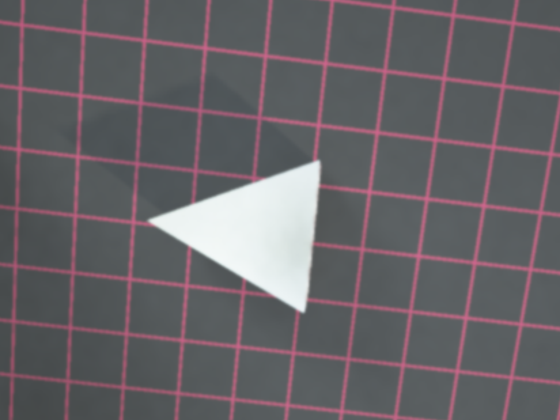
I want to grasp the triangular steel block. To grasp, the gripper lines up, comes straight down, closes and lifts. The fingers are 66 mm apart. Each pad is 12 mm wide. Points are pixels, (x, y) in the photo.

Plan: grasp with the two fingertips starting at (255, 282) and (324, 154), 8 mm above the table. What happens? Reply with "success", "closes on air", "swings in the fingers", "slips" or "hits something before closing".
success
